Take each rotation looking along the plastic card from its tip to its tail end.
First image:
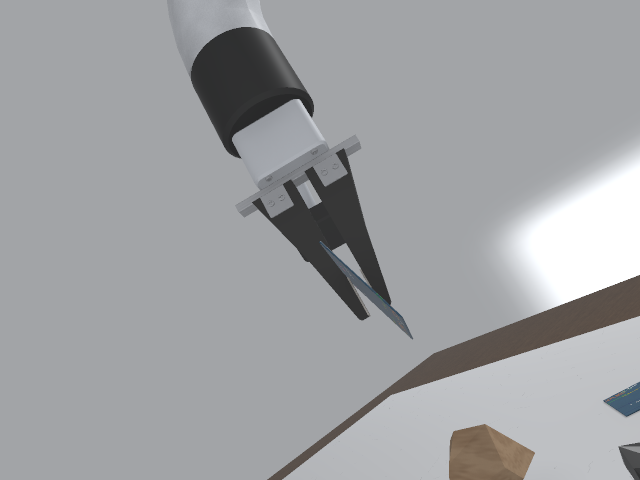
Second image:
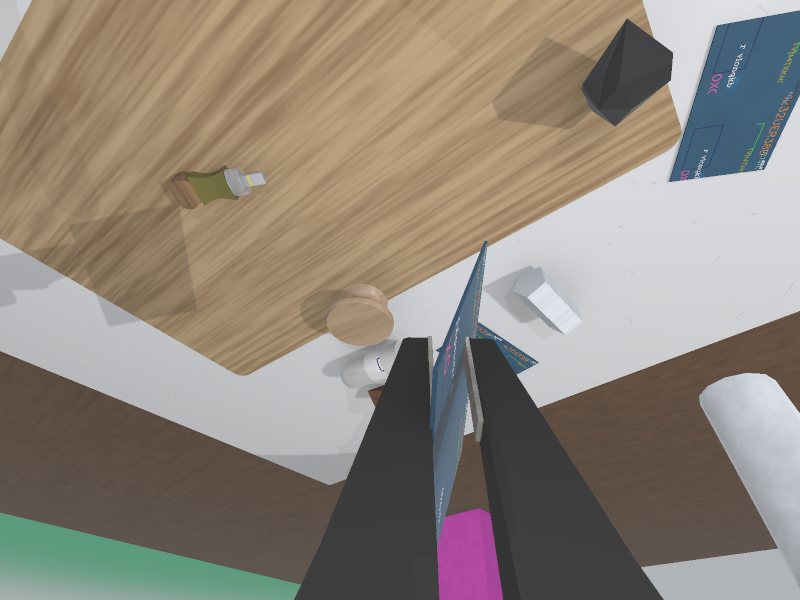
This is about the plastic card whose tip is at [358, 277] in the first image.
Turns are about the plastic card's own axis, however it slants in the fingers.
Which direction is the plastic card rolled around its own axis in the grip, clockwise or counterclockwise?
counterclockwise
